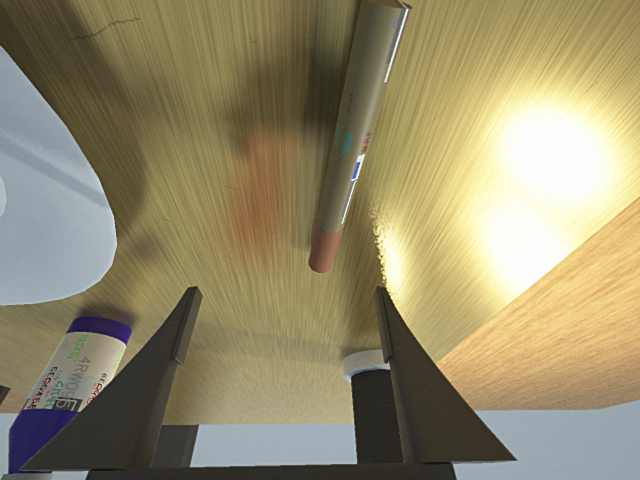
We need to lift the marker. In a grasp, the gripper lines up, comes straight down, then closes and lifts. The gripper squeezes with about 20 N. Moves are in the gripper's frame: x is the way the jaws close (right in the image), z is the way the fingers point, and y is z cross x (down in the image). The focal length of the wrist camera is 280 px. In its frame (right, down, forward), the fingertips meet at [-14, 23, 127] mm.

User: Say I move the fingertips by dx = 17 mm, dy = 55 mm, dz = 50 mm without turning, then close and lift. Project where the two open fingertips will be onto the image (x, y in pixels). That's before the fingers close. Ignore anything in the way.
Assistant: [265, 268] and [374, 268]

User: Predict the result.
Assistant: The fingers miss it, and close on air.

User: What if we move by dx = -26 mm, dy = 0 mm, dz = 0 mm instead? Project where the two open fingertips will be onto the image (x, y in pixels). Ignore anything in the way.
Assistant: [141, 290] and [318, 290]

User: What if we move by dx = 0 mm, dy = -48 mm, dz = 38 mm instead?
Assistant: [190, 148] and [382, 151]

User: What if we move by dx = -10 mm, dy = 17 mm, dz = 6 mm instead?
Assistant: [194, 298] and [348, 297]

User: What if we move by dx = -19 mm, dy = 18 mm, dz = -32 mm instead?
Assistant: [146, 379] and [333, 377]

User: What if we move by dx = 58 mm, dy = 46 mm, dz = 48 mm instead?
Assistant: [323, 263] and [435, 263]

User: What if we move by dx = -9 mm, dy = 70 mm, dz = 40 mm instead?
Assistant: [229, 291] and [337, 291]
